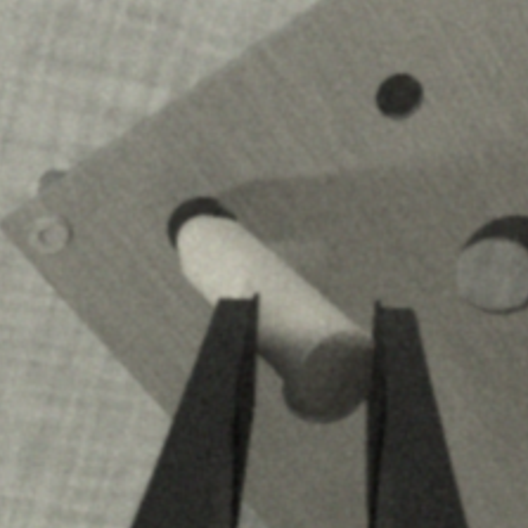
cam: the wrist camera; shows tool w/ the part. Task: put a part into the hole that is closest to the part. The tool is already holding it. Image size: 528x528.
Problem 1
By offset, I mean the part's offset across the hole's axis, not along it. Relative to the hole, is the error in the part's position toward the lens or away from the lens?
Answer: Toward the lens
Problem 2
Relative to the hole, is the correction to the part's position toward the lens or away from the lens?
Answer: Away from the lens
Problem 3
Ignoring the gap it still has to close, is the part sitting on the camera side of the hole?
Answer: Yes
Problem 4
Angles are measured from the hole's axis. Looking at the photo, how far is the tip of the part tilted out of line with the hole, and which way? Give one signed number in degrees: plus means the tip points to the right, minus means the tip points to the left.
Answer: -17°
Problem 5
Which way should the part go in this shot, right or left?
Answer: It should go right.
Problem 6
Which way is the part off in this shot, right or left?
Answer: It's off to the left.
